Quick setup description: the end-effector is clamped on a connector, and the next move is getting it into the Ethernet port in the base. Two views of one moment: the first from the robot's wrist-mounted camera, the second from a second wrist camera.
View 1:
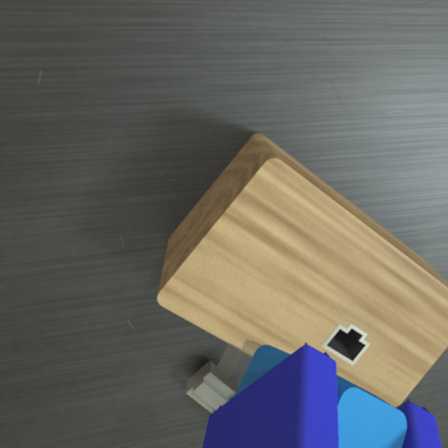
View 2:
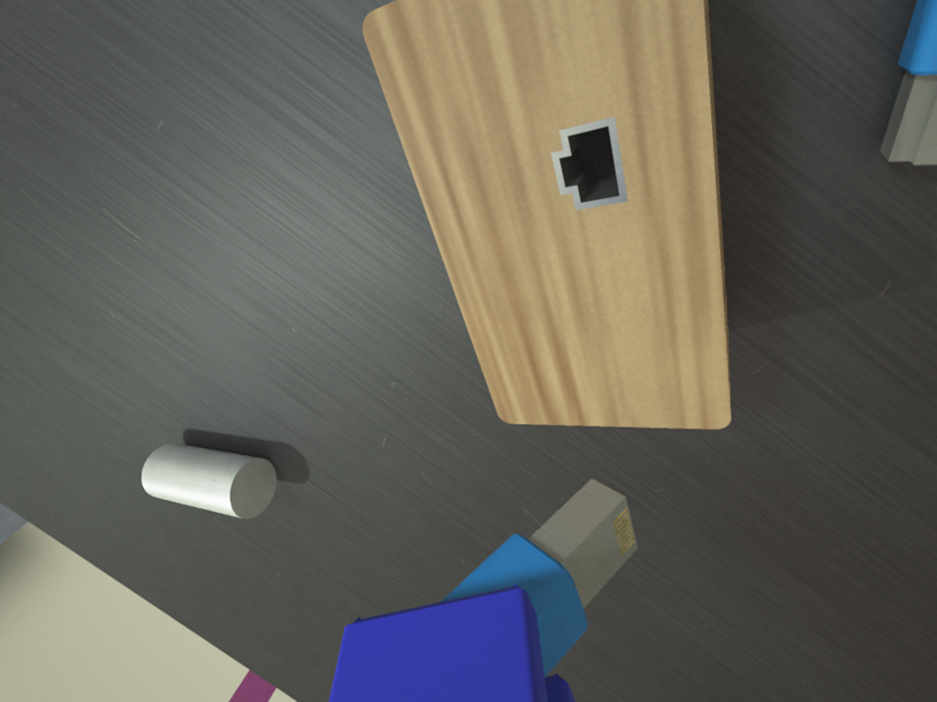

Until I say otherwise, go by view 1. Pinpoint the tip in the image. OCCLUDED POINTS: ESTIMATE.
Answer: [242, 368]
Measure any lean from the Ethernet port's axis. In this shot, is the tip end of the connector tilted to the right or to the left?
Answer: It's tilted to the left.
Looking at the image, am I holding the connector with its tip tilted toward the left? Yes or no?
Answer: Yes
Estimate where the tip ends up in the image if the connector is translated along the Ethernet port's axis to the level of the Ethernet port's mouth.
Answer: [232, 282]
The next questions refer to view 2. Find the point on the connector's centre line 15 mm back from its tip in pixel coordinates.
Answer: [551, 578]
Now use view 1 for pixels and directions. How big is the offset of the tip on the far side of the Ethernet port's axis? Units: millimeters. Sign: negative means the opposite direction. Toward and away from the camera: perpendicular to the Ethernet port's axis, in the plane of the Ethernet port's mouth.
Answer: -36.1
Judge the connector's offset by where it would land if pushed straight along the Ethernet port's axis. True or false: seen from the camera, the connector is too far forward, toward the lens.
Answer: True
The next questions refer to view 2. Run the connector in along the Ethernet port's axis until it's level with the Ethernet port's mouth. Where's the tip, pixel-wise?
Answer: [640, 374]
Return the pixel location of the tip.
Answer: [615, 512]
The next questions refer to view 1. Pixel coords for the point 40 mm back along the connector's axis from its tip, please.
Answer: [354, 436]
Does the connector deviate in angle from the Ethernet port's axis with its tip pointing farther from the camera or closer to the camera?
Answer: farther
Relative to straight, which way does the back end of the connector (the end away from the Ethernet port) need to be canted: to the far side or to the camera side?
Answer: Far side
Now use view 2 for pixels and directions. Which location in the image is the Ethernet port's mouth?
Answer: [593, 166]
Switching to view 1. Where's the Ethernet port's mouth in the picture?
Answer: [346, 345]
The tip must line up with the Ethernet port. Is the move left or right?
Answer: right
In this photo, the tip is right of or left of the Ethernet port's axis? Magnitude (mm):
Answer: left, 26.9 mm
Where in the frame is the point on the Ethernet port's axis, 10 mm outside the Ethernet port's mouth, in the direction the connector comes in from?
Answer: [356, 366]
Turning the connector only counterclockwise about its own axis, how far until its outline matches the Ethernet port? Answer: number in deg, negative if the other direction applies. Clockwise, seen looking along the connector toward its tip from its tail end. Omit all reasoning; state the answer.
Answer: -2
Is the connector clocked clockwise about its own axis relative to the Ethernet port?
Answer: no
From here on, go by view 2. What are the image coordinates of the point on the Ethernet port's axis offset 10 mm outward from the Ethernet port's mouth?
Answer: [582, 185]
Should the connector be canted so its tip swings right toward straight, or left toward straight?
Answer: Left
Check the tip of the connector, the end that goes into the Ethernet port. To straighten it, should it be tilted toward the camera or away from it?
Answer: Away from it
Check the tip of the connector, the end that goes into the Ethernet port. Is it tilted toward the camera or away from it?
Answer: Toward the camera
